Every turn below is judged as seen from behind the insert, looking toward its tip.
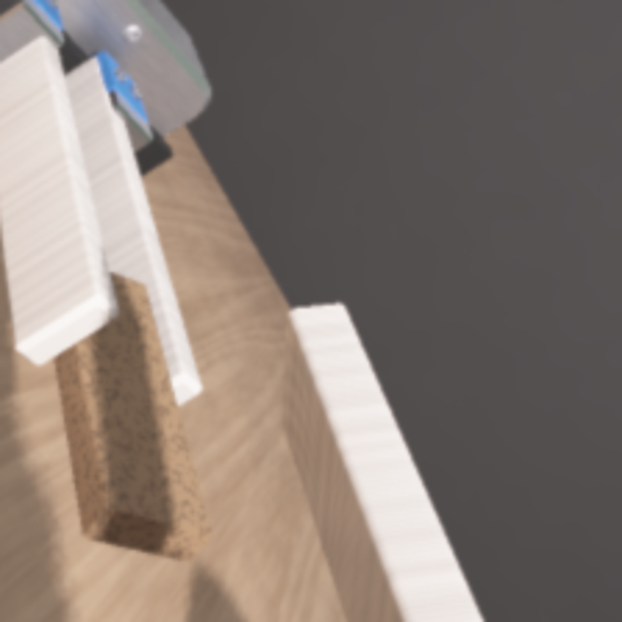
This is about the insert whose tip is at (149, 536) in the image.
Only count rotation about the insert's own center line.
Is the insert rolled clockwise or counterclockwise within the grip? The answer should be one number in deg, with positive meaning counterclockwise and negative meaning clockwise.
-21.7
